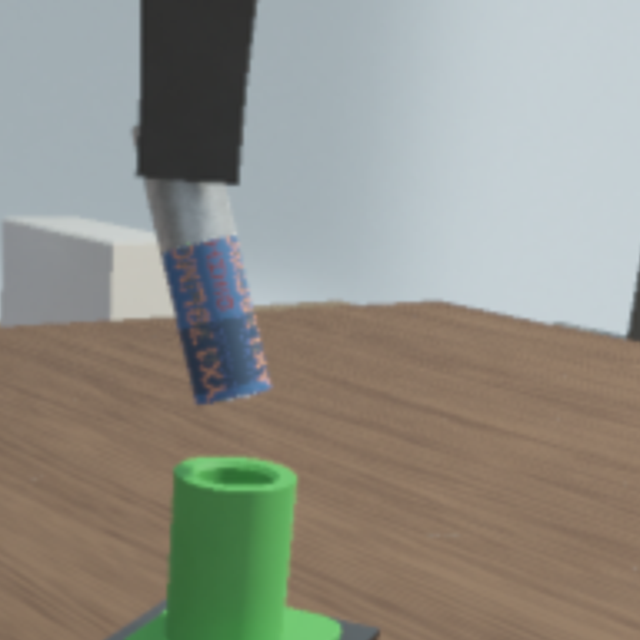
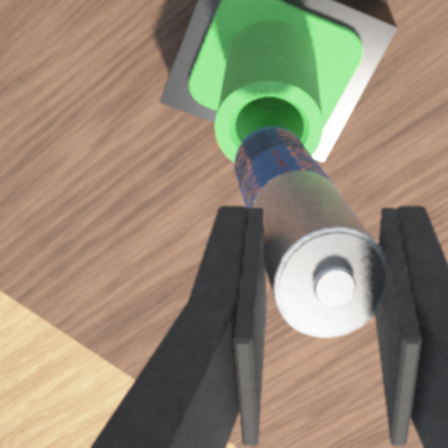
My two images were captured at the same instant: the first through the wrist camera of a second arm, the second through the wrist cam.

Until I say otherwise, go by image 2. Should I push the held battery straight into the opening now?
Not yet. Tilt the held battery's rear end 9° left and 18° farther from the camera, pivoting on its leading end. Shift the held battery 0.5 mm left and 1.7 mm farther from the camera. Then push it straight in.
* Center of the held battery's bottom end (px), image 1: [233, 397]
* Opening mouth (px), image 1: [235, 473]
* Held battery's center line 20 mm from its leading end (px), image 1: [214, 314]
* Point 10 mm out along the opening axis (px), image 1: [238, 433]
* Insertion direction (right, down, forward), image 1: [-0.07, 0.94, 0.34]
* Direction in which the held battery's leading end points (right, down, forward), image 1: [0.23, 0.96, 0.17]
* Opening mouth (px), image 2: [269, 129]
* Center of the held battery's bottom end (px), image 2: [270, 162]
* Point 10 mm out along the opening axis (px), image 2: [268, 149]
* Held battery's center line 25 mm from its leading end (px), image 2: [288, 196]
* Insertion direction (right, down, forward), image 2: [-0.03, -0.51, 0.86]
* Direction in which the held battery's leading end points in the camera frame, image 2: [-0.19, -0.22, 0.96]
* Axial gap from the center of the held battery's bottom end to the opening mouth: 18.4 mm
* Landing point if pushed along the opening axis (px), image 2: [271, 124]
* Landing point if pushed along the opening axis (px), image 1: [228, 472]
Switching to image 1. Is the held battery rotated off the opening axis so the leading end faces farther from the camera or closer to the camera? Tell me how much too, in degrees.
10° closer
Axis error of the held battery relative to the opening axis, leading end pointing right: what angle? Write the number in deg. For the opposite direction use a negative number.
+17
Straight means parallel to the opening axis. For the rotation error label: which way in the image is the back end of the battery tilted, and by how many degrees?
Left, 17°
